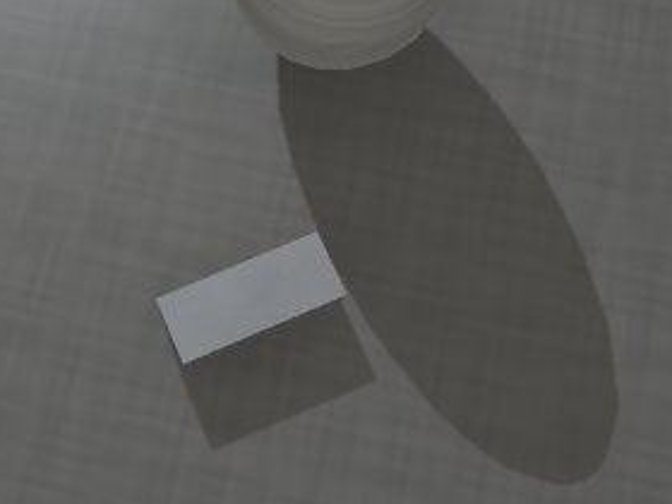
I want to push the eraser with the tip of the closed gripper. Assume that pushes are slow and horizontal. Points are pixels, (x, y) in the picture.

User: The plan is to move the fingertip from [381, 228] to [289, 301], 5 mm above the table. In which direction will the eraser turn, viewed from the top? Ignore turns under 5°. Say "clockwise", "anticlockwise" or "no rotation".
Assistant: clockwise
